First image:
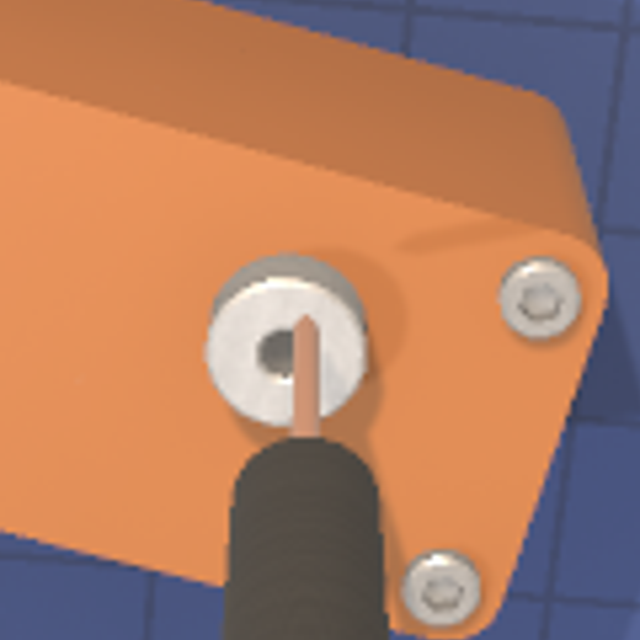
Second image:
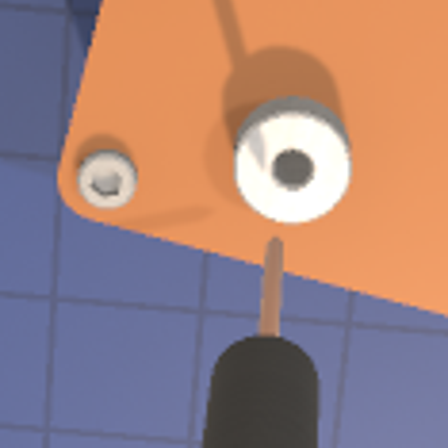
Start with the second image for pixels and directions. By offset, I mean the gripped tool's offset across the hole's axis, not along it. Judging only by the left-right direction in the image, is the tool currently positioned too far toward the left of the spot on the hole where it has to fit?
Yes
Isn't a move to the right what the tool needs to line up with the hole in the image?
Yes
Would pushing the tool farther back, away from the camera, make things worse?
Yes
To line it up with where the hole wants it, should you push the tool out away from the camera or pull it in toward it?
Pull in
